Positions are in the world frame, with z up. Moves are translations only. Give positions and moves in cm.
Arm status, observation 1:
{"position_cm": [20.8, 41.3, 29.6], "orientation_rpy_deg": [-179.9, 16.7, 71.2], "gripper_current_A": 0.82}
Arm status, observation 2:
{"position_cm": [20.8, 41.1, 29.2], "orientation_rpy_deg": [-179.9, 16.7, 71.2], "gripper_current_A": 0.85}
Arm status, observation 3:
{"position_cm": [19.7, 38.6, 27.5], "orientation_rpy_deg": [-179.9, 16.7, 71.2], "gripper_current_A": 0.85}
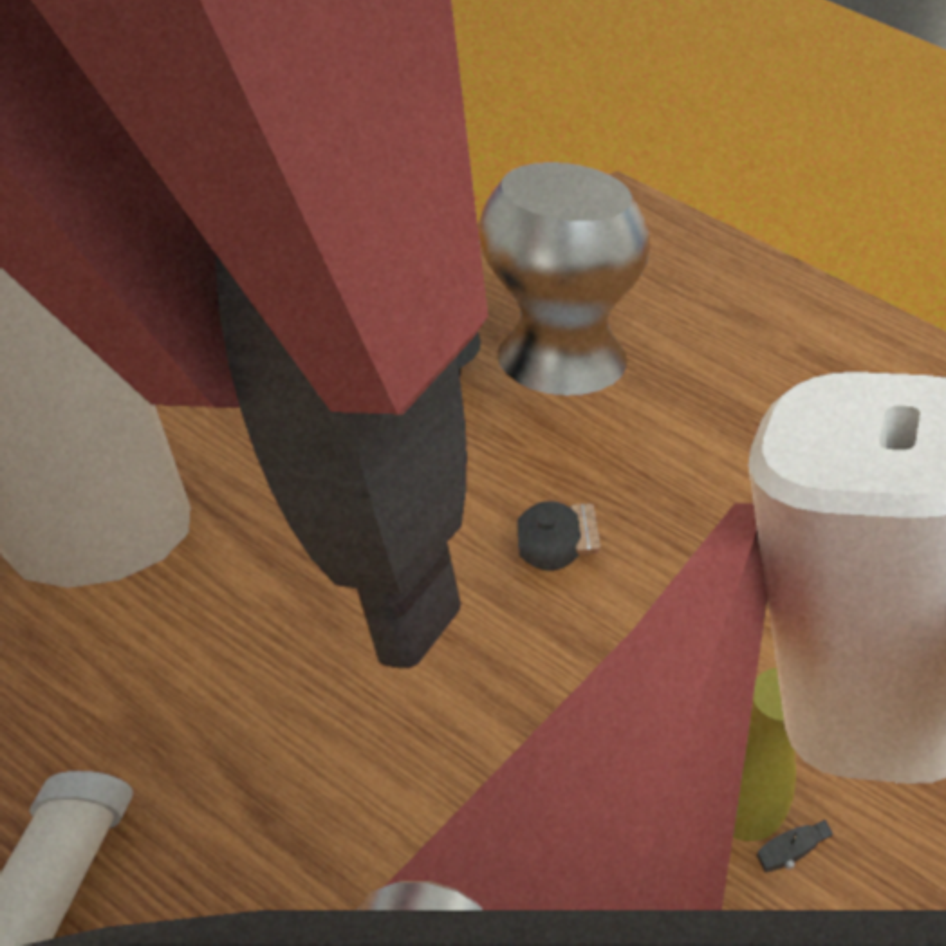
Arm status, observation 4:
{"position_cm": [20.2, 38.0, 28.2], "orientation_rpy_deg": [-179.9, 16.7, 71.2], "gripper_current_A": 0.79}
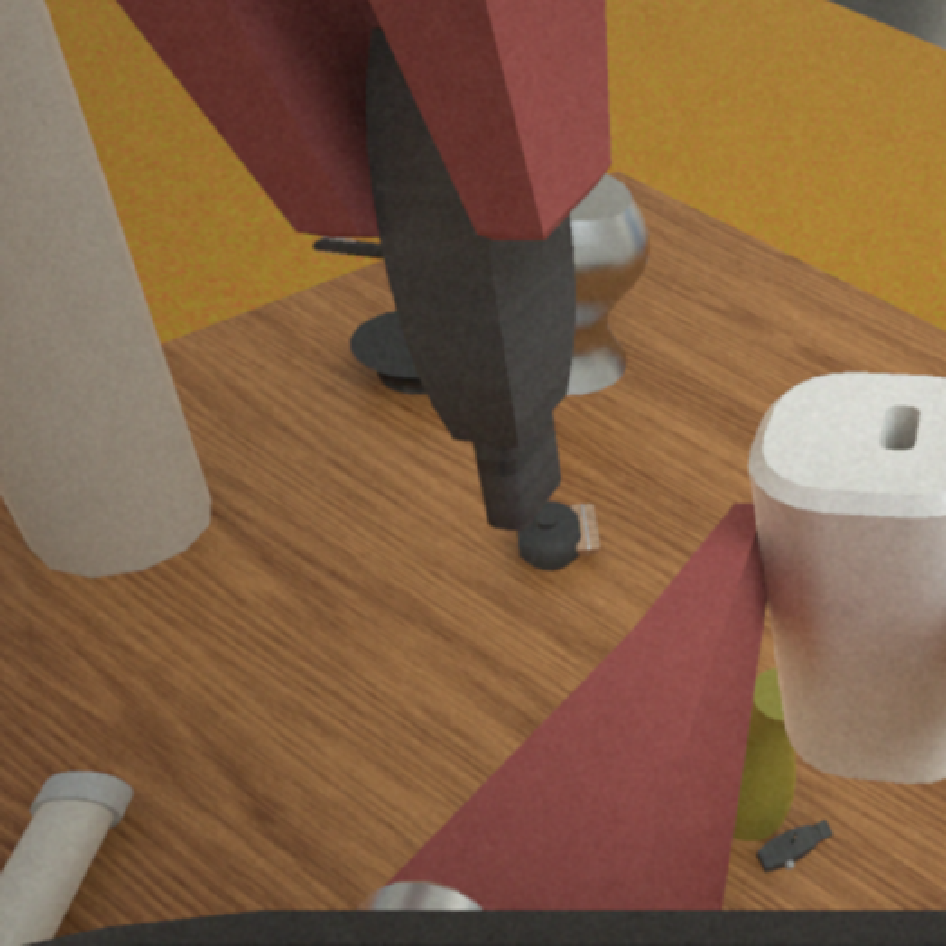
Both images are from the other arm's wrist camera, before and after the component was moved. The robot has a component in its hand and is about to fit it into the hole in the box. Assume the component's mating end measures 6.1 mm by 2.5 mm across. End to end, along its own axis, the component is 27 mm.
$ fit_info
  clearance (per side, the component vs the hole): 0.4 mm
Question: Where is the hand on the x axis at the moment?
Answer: 20.2

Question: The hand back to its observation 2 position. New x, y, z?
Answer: [20.8, 41.1, 29.2]
